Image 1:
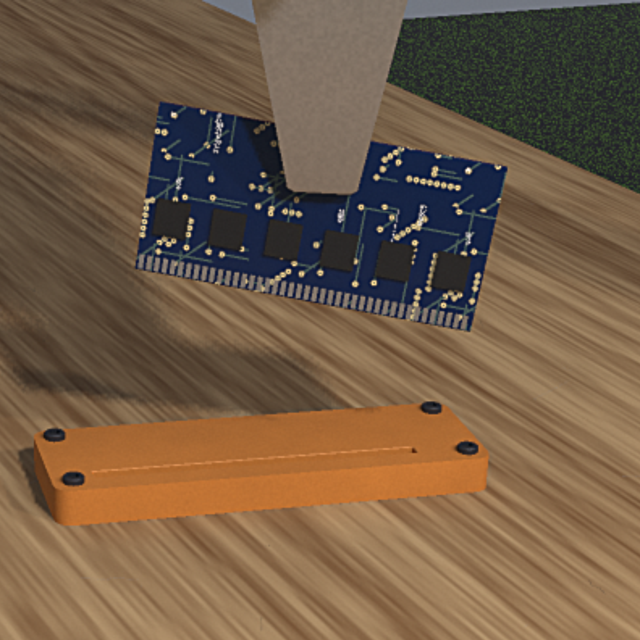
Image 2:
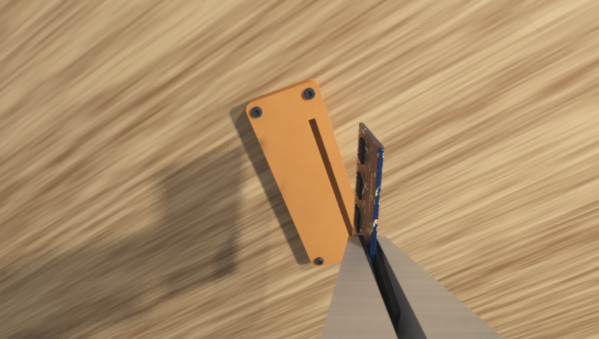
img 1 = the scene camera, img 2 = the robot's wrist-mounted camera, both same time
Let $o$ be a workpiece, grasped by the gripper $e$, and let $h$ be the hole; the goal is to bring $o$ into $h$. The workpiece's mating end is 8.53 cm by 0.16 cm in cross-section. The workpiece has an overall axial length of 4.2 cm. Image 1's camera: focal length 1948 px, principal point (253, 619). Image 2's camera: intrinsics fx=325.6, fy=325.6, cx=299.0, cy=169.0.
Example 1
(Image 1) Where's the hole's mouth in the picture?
(257, 461)
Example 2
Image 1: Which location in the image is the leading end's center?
(302, 299)
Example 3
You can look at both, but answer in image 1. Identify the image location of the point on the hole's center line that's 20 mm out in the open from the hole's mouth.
(259, 390)
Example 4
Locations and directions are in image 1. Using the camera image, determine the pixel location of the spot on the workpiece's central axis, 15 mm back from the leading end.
(313, 241)
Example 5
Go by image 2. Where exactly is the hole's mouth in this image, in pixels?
(334, 187)
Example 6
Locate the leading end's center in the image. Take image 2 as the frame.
(355, 217)
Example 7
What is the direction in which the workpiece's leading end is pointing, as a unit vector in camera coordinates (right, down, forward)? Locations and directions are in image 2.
[0.04, -0.31, 0.95]
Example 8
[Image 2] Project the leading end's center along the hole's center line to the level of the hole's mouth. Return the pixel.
(342, 171)
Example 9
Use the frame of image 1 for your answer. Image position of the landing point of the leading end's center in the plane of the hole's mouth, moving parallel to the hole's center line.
(295, 470)
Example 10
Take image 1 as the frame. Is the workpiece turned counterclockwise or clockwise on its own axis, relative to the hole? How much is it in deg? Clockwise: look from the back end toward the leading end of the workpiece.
19° clockwise
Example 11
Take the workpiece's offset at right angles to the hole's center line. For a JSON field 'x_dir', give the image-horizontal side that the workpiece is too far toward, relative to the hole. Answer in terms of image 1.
right
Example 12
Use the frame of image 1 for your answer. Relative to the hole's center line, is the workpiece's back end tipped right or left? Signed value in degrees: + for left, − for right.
-8
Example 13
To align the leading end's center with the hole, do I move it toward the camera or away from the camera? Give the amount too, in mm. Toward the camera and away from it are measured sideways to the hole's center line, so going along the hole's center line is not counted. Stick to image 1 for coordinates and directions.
4.7 mm away
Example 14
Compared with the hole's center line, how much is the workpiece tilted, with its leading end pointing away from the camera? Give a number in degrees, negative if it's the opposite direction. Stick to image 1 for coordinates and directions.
-2
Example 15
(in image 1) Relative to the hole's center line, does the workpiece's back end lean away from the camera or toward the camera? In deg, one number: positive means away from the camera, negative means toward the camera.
2
